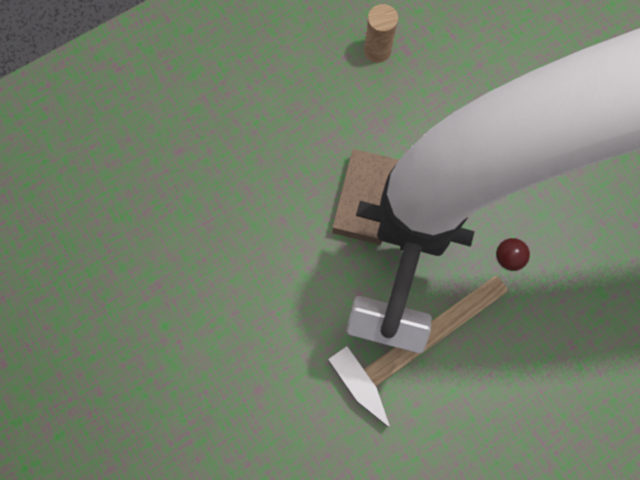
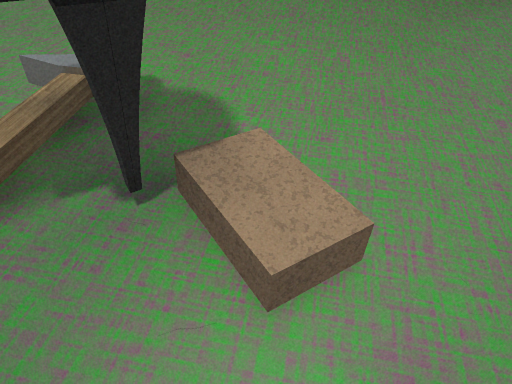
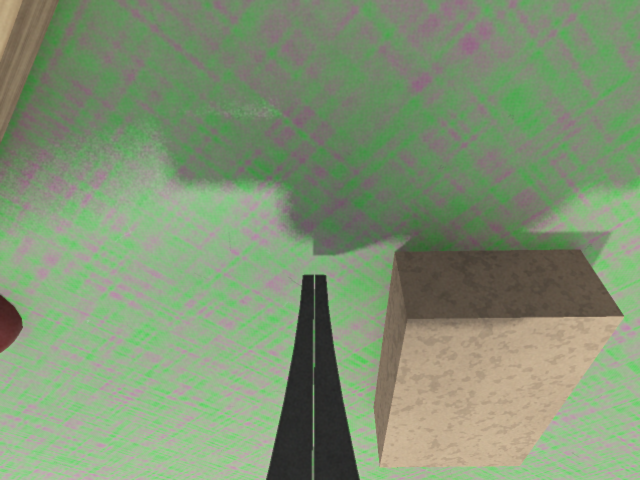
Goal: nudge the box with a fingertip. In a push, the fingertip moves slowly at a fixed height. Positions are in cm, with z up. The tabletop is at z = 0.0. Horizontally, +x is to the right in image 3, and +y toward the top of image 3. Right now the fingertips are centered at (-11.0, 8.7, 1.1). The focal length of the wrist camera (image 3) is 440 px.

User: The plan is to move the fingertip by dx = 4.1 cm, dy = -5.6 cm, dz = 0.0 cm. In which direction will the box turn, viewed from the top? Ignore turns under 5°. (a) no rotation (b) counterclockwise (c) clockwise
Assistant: b

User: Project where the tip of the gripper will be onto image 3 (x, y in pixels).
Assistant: (438, 395)

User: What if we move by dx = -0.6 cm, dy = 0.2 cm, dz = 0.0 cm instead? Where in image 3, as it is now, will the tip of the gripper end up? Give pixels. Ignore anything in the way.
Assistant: (288, 275)

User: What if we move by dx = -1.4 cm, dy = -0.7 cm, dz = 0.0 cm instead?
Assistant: (262, 301)

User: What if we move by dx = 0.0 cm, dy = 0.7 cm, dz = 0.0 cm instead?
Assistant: (314, 261)
